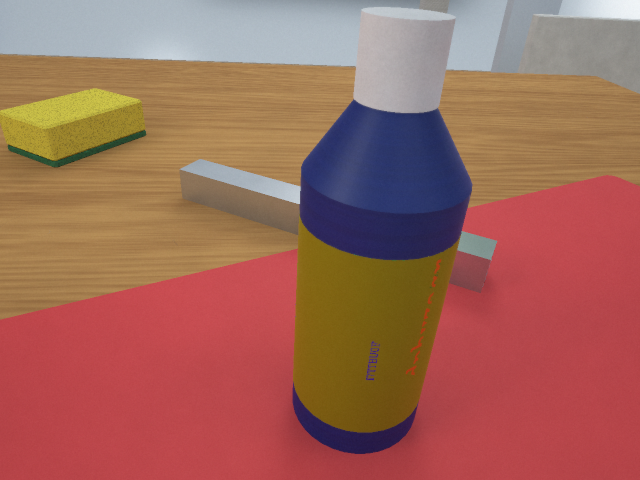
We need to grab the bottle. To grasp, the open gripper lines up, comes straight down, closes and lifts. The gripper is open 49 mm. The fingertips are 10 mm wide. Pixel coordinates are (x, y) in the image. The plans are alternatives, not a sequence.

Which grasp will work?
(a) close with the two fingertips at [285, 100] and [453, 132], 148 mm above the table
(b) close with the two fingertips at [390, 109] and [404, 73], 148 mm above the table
(b)

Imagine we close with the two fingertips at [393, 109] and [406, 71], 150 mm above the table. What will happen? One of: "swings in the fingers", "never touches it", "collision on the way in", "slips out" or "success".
success

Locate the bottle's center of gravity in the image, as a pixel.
[370, 282]
